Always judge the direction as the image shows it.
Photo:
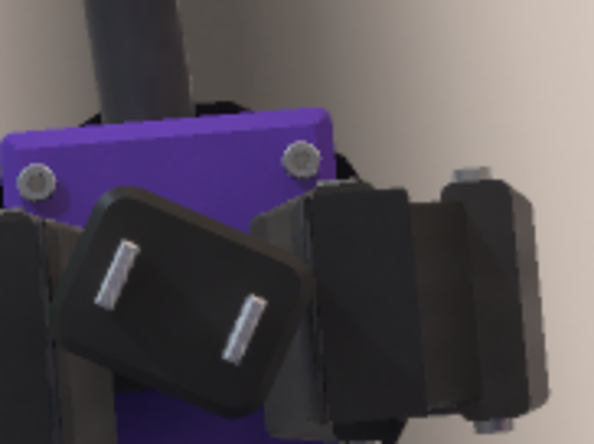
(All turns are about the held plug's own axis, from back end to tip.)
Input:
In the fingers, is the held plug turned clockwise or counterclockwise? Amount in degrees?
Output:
Clockwise, 29°
